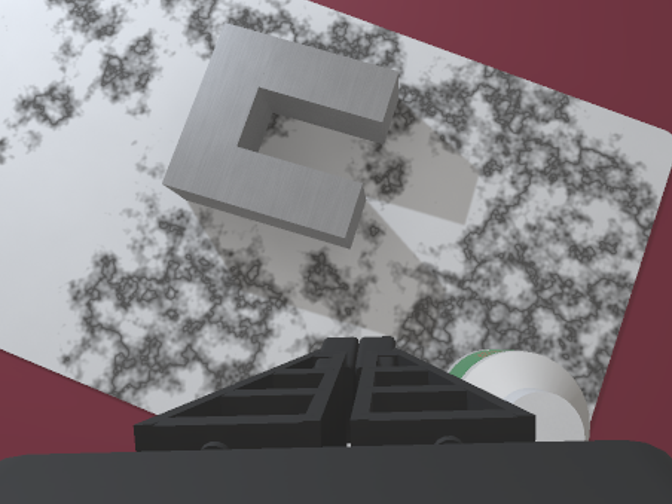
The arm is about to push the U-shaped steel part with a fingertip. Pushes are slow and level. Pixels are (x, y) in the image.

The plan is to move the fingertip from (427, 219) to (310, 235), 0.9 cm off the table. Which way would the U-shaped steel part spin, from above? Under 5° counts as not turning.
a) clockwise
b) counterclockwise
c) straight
a
